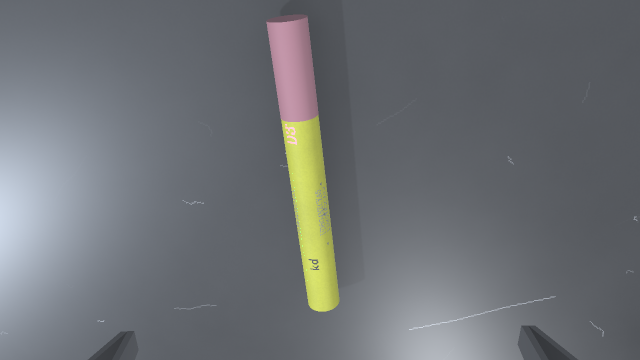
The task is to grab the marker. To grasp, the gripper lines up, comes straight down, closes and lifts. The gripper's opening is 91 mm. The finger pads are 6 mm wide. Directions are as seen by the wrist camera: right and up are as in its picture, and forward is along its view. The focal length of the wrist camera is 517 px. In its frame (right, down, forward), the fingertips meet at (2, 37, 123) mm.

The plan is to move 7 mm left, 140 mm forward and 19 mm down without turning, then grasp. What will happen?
It's held firmly, and lifts cleanly.

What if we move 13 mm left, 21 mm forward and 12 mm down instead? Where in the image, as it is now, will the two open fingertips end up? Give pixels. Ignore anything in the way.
(115, 358) and (442, 354)
